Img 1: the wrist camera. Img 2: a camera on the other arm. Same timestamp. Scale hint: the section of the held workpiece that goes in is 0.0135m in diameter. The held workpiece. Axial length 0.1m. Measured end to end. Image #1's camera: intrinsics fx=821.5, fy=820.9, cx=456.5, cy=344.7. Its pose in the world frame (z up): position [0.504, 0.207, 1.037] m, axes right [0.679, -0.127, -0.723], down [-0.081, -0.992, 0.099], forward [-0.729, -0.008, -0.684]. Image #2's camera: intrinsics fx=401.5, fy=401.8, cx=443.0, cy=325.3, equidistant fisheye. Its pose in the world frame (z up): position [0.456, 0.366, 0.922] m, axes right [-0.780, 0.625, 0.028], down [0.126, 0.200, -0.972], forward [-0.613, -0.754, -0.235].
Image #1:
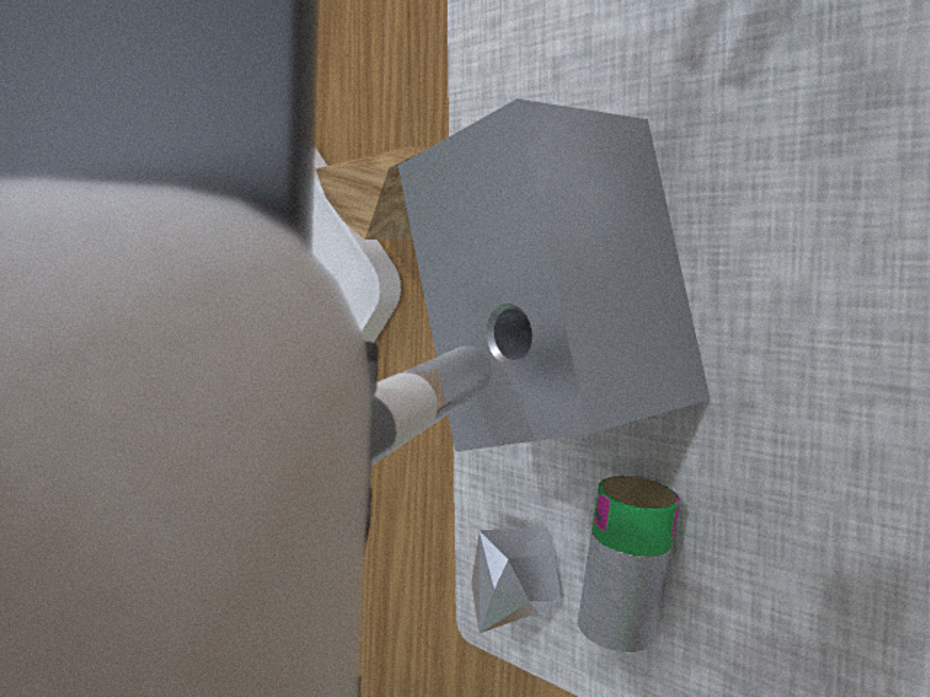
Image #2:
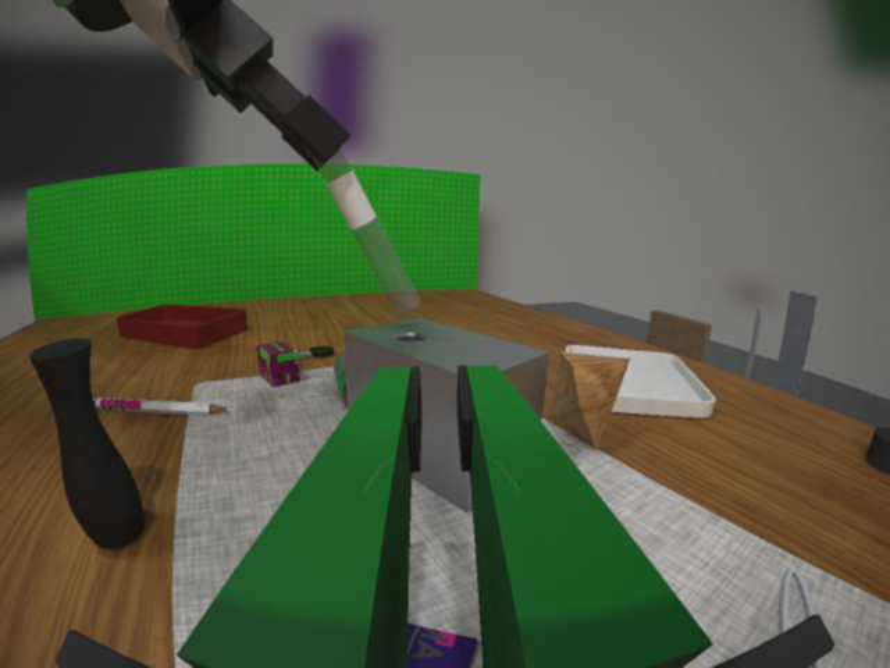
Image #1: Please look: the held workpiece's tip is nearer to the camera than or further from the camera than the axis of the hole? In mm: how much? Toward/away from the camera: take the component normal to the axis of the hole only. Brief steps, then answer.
Image #1: leading end at (469,369), hole at (509,334)
Image #2: leading end at (409,307), hole at (410,336)
Let g be the gap along the axis, d the offset away from image #1's camera, and s the offset downward in image #1
s ≈ 8.0 mm
In image #1 it looks 12.1 mm out along the axis: 0.68 g + 0.73 d - 0.02 s = 12.1
In image #2 it looks 14.8 mm out along the axis: 0.96 g + 0.15 d + 0.21 s = 14.8
Solving: g = 12.9 mm, d = 4.8 mm
Final answer: Further, 4.8 mm
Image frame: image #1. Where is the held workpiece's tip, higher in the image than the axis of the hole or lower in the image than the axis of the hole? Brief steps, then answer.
Leading end at (469,369), hole at (509,334)
Gap along the axis ≈ 12.8 mm
Pushed straight in, it lands at (501,364)
Its miss has a component of 28.2 px toward the bottom of the picture
Scale that way ≈ 3.54 px/mm
Offset = 28.2 / 3.54 = 8.0 mm
Final answer: Lower
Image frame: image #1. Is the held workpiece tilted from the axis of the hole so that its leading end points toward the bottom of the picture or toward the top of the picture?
Up
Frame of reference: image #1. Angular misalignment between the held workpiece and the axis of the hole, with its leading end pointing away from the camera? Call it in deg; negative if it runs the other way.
30
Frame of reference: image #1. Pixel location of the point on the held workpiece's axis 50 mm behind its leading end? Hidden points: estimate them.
(406,404)
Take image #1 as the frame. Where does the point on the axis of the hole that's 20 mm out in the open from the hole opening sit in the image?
(457,341)
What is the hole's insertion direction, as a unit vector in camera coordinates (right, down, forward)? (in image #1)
[0.72, -0.10, 0.68]
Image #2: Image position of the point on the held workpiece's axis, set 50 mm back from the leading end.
(363,222)
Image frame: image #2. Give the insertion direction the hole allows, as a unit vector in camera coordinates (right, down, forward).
[-0.03, 0.97, 0.24]
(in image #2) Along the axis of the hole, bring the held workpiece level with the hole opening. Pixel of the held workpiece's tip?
(409,332)
